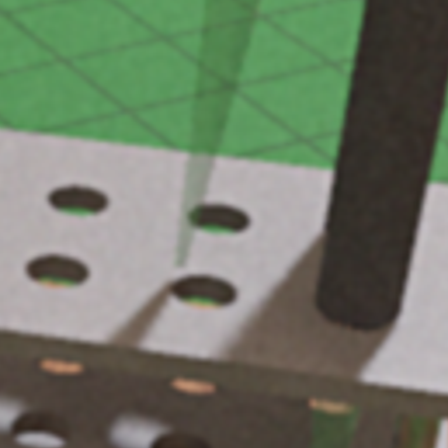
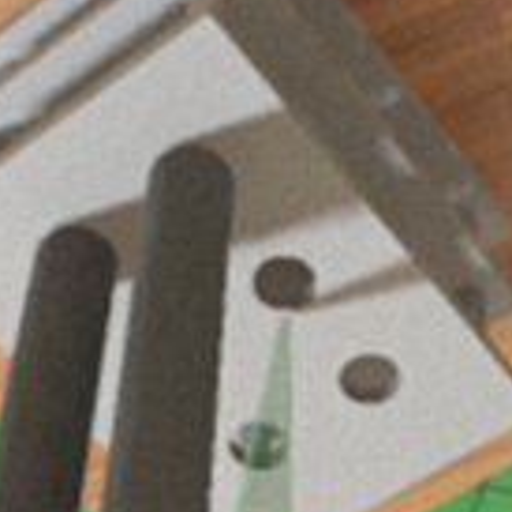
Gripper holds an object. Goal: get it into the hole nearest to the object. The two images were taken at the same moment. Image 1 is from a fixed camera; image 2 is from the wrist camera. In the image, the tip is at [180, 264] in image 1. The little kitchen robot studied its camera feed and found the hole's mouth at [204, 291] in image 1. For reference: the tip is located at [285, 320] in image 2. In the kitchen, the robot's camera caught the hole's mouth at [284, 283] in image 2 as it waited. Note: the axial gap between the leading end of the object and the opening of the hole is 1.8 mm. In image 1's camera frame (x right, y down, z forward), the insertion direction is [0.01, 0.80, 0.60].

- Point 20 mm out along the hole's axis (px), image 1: [227, 140]
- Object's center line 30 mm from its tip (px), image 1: [226, 31]
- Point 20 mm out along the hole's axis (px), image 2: [281, 384]
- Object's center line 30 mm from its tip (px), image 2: [267, 474]
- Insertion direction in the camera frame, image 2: [0.01, -0.66, 0.75]
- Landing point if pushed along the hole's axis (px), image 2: [286, 312]
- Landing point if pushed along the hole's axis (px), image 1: [178, 277]
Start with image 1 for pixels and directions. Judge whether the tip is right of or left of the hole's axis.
Left
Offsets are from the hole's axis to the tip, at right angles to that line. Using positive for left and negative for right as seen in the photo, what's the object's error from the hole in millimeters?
+3.3 mm
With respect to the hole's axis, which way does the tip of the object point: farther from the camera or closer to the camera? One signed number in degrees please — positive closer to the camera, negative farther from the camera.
+1
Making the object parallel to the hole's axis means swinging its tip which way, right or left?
Right
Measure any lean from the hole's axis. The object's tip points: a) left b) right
a
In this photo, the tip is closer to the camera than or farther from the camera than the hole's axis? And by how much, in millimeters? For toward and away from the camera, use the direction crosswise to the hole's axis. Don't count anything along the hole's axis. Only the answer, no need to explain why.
Farther, 2.4 mm
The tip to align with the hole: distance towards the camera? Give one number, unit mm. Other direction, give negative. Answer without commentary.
+2.4
